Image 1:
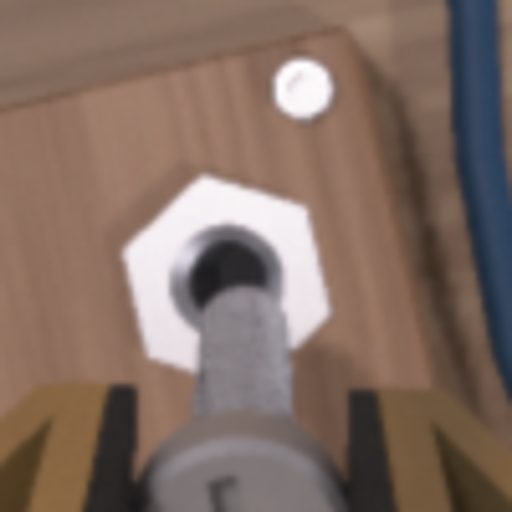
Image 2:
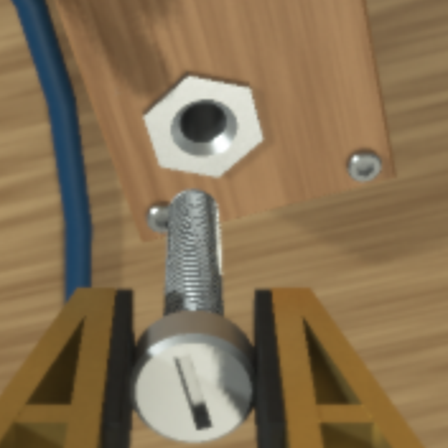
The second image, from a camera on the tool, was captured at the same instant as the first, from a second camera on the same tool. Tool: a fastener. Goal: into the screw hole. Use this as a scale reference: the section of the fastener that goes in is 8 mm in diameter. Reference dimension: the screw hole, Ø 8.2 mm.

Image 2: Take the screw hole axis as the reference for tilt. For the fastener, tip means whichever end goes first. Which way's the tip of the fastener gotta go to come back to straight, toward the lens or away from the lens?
Toward
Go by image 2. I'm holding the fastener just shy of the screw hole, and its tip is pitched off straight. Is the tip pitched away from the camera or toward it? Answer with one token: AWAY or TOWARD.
AWAY
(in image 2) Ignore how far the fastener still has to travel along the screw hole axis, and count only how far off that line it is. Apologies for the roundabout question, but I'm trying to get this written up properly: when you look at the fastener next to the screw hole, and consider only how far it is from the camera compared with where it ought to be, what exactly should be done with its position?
Move it farther from the camera
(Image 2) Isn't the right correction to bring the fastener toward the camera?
No
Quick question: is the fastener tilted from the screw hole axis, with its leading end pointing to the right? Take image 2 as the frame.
yes
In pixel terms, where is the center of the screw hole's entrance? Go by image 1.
(226, 282)
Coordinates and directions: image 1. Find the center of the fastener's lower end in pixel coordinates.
(244, 328)
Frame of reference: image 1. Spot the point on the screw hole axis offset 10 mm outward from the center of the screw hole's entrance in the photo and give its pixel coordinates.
(216, 285)
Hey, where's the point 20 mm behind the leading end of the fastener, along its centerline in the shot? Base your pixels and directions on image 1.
(242, 399)
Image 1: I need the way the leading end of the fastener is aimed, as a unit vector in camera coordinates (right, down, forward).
[0.00, -0.11, 0.99]
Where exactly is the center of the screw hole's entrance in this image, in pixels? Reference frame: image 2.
(204, 128)
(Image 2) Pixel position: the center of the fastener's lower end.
(193, 211)
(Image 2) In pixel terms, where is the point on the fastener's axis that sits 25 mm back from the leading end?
(193, 285)
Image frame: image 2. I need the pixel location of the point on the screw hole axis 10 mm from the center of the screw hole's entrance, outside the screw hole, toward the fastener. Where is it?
(210, 161)
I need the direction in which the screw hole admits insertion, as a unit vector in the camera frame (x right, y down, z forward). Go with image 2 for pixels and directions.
[-0.09, -0.67, 0.74]
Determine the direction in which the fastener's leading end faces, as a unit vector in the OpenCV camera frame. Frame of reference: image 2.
[0.00, -0.49, 0.87]
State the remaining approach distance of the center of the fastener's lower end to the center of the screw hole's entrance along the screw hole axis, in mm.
27.5 mm
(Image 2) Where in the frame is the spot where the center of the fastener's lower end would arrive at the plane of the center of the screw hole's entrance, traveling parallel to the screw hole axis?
(178, 114)
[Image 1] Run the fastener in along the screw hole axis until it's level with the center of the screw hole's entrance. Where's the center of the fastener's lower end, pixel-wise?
(269, 315)
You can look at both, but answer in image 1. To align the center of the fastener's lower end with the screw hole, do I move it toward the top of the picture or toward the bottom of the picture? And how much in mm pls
up, 3.2 mm
